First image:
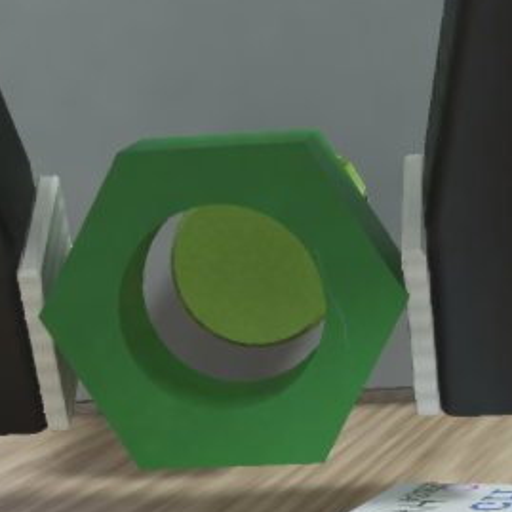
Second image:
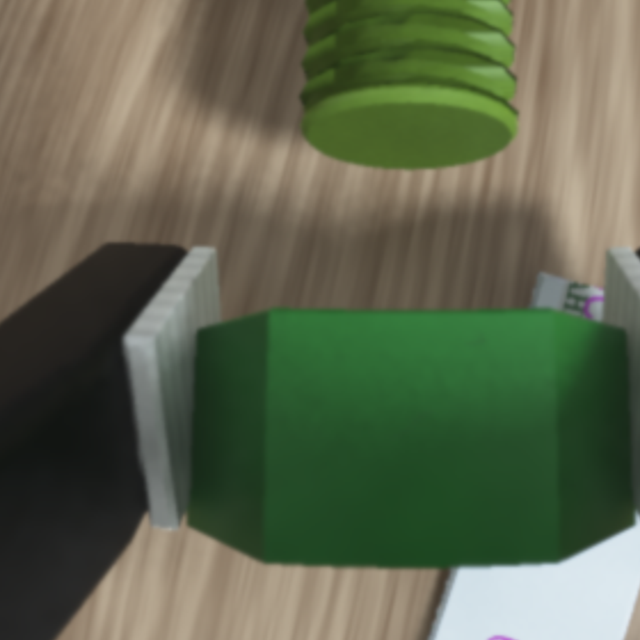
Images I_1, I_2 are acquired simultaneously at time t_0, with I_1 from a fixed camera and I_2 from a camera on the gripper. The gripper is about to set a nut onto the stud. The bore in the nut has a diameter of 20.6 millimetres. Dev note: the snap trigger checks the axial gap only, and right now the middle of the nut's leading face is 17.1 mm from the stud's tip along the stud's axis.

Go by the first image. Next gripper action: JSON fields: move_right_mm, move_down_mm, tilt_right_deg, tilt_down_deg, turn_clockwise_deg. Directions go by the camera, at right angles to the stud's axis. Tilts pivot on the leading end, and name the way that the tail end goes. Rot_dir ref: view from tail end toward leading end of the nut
{"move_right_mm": -0.2, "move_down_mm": -0.2, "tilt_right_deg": 0, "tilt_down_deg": 0, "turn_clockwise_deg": 0}
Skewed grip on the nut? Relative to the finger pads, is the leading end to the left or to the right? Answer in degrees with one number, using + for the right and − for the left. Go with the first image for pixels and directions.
0.0
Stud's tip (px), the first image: (255, 263)
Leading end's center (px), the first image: (239, 285)
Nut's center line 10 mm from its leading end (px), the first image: (229, 298)
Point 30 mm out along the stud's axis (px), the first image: (223, 300)
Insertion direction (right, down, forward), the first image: [0.18, -0.13, 0.98]
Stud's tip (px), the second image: (409, 139)
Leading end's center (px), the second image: (411, 334)
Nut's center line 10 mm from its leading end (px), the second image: (411, 453)
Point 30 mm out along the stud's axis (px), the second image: (409, 487)
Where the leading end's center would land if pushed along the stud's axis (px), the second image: (411, 140)
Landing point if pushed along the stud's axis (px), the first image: (256, 264)
